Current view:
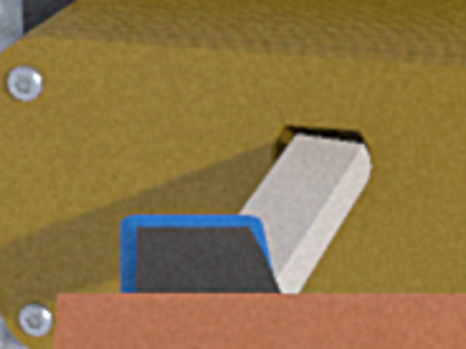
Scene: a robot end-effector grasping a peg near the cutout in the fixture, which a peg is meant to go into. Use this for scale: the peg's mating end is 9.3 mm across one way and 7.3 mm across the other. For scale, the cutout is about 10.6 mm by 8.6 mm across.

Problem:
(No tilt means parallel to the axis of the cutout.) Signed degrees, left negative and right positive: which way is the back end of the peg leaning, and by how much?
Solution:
-4.3°

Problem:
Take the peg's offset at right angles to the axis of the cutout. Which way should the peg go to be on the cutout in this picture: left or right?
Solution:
left

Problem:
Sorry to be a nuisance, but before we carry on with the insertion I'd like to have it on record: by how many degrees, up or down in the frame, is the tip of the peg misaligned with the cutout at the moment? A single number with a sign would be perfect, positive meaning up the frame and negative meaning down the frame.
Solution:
+7.9°
